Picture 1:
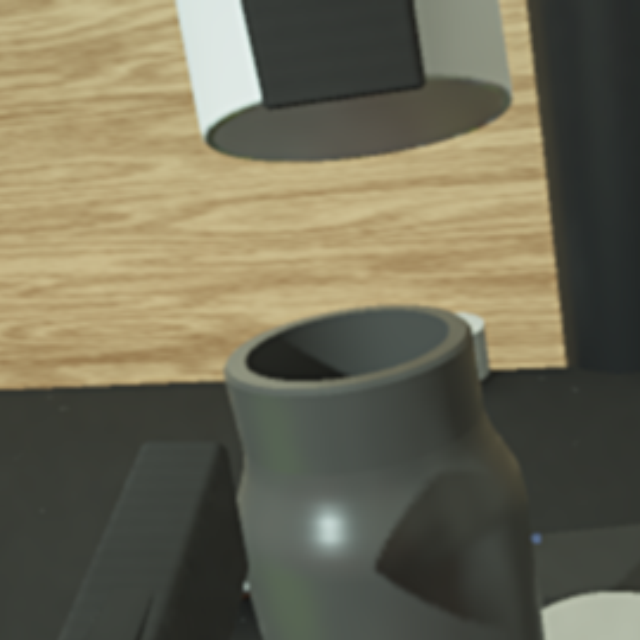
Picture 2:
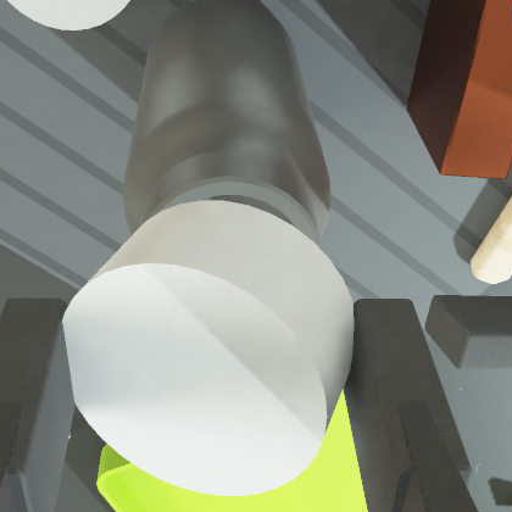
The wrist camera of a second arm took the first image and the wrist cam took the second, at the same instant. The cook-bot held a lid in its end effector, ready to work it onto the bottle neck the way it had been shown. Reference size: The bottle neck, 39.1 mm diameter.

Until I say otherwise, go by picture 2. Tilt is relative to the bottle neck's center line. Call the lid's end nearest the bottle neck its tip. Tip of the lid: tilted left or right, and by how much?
Right by 21°
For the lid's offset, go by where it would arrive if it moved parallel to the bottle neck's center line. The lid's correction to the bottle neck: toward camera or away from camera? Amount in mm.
Away from camera, 8.0 mm.
